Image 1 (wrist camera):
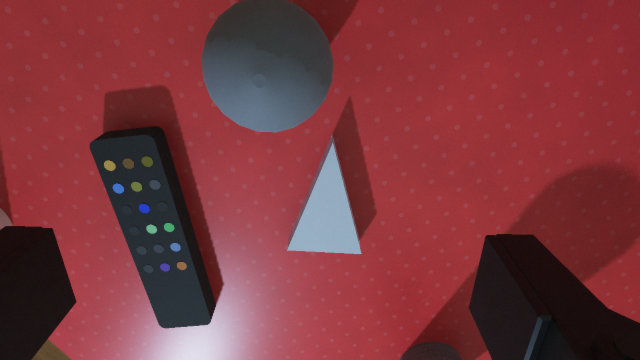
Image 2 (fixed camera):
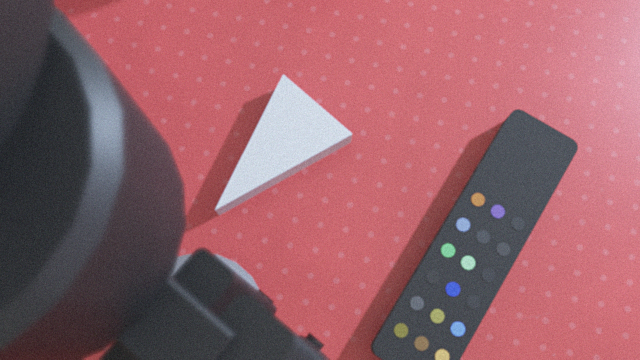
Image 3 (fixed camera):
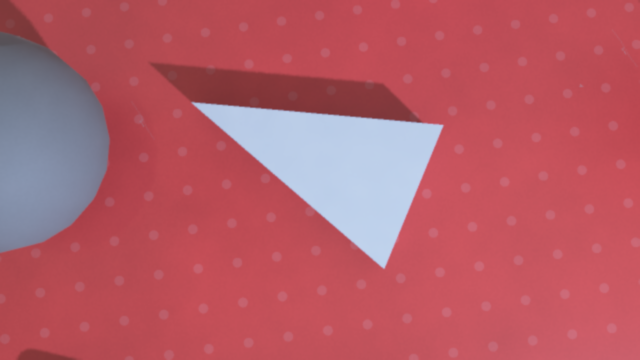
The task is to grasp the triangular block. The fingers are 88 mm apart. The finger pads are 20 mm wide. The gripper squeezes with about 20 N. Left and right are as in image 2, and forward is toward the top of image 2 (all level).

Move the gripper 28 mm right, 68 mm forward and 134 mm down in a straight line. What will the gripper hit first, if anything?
Nothing
